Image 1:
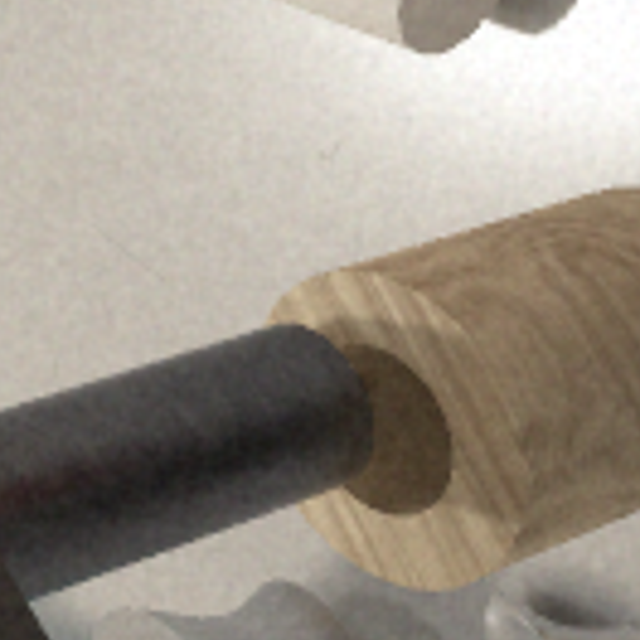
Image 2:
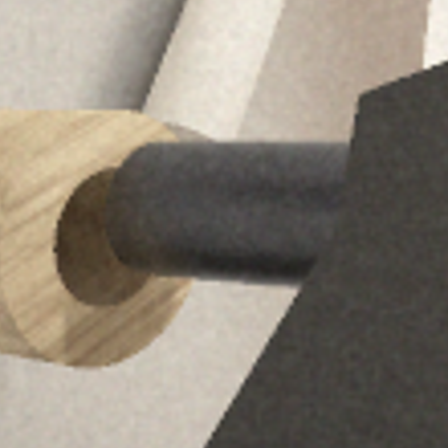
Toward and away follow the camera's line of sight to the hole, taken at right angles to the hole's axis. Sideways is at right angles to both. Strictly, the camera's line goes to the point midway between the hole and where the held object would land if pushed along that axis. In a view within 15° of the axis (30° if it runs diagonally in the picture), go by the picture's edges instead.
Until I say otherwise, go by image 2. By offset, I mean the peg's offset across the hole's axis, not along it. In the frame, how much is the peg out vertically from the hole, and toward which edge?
4 mm, toward the top edge
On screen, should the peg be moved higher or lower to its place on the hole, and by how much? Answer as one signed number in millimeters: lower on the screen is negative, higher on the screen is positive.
-4 mm
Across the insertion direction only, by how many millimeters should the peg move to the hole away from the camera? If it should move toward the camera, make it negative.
-3 mm
